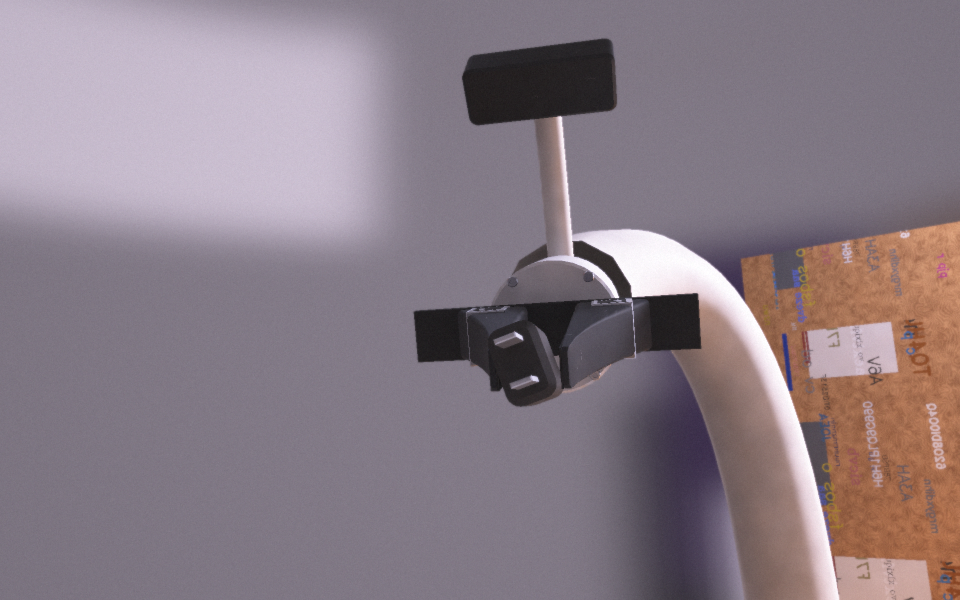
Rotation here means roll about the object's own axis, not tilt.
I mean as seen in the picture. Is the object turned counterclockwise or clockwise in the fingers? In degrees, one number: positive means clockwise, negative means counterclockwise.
-18
